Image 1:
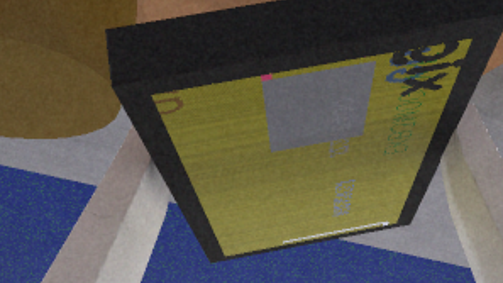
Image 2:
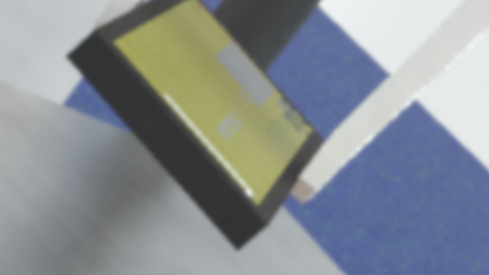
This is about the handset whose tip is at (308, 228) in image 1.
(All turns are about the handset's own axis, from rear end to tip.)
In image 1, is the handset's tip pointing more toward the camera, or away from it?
Away
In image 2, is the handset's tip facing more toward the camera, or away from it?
Toward
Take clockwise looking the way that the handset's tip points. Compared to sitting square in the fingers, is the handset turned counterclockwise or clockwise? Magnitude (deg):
Counterclockwise, 11°
